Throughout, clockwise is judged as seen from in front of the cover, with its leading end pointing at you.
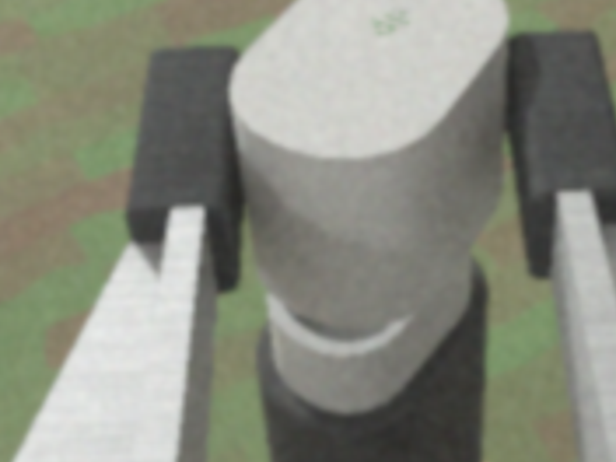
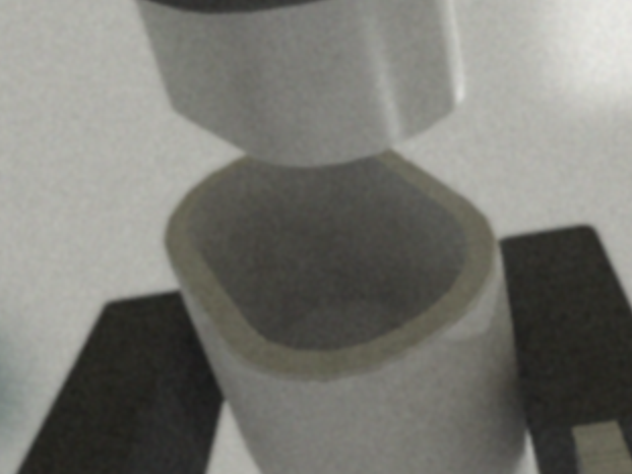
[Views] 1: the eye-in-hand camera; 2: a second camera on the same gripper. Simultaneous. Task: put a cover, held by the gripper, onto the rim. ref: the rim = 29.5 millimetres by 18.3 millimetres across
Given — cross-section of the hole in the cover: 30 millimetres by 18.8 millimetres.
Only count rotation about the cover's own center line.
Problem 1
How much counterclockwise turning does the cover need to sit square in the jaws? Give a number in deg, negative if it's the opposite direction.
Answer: -31.5

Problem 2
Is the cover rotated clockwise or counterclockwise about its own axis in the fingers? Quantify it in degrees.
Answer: 31.5° counterclockwise

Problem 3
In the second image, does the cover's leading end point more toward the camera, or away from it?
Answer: toward
